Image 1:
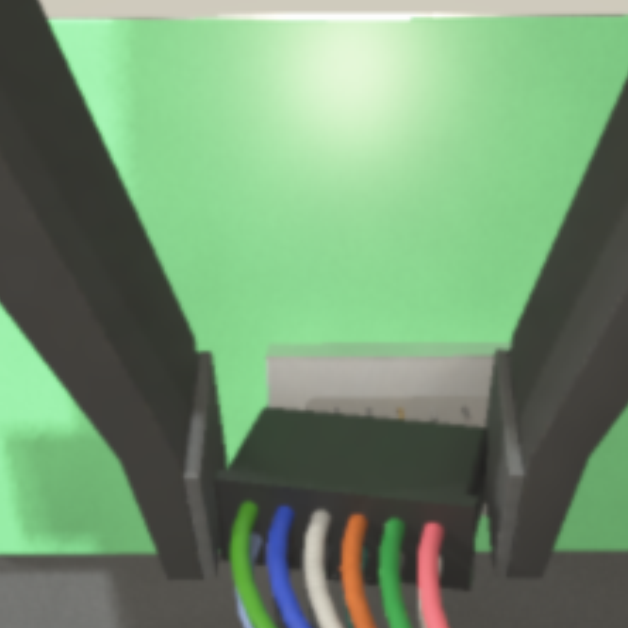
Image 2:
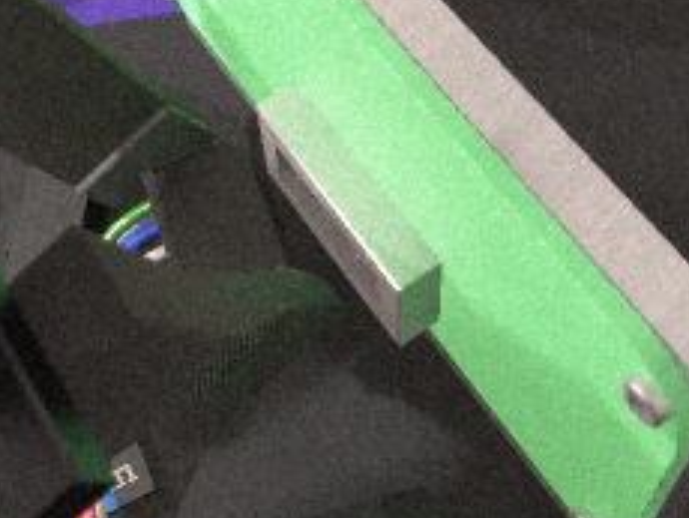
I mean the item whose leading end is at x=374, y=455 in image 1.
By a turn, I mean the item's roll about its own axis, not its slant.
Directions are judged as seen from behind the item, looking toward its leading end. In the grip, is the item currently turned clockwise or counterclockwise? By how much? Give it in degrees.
1.7° counterclockwise

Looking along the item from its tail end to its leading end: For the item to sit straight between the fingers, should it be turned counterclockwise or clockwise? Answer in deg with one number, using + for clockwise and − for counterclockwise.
+1.7
